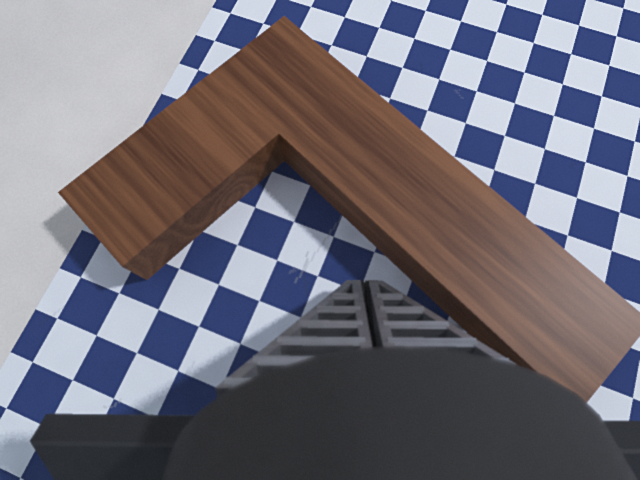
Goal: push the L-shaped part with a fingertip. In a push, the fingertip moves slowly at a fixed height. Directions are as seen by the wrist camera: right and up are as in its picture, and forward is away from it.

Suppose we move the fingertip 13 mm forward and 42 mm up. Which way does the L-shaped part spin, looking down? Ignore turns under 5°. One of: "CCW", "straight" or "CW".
CCW

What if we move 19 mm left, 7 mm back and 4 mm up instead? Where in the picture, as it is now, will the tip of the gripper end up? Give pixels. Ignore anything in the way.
[292, 275]

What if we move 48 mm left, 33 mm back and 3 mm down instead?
[131, 322]

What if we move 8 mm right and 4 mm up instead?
[395, 275]
